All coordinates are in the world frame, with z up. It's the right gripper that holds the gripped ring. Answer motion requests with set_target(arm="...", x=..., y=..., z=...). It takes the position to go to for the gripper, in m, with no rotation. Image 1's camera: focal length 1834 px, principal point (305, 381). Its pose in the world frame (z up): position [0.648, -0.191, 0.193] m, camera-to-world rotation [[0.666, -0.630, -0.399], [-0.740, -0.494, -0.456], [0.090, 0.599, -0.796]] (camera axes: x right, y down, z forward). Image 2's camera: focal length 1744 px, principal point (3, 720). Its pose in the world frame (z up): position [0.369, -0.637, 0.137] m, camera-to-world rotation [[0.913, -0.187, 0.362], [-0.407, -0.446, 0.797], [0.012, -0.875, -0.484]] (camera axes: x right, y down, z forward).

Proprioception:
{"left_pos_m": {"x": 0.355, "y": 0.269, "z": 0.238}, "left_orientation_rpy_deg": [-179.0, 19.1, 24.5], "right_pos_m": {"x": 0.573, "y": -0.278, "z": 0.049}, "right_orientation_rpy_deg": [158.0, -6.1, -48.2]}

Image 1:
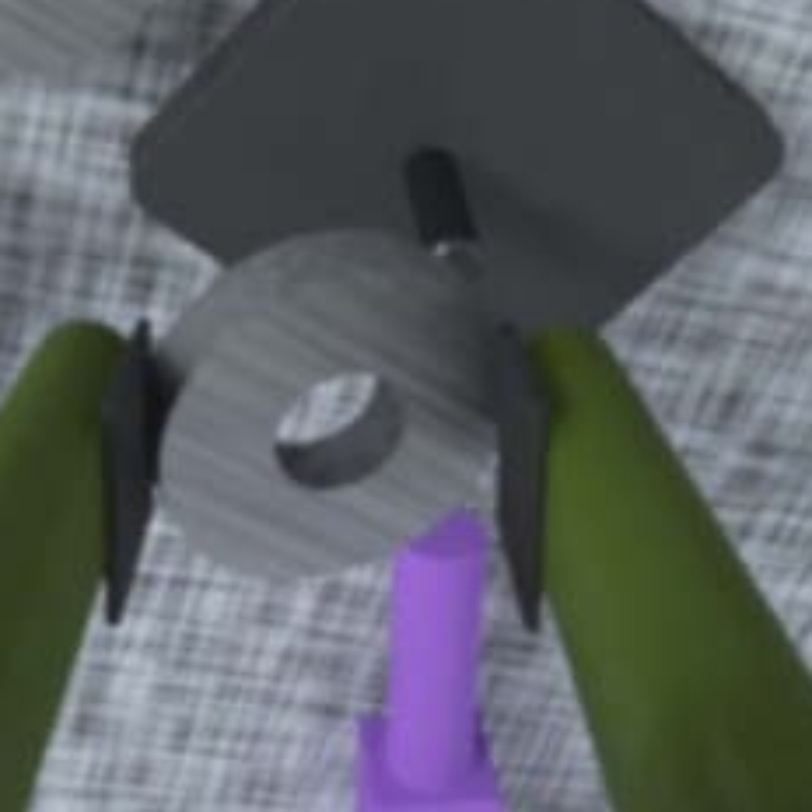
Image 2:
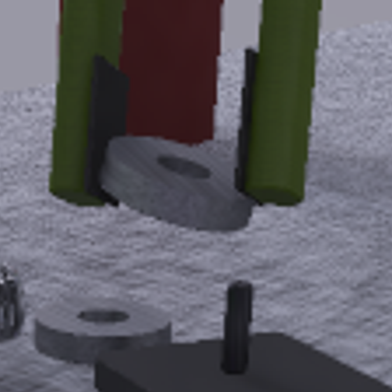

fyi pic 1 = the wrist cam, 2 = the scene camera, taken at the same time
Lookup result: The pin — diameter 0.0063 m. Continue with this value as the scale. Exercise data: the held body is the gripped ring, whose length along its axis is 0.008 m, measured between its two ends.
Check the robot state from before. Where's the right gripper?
{"x": 0.573, "y": -0.278, "z": 0.049}

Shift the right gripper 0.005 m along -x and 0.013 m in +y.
set_target(arm="right", x=0.568, y=-0.265, z=0.049)

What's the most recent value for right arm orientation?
[158.0, -6.1, -48.2]
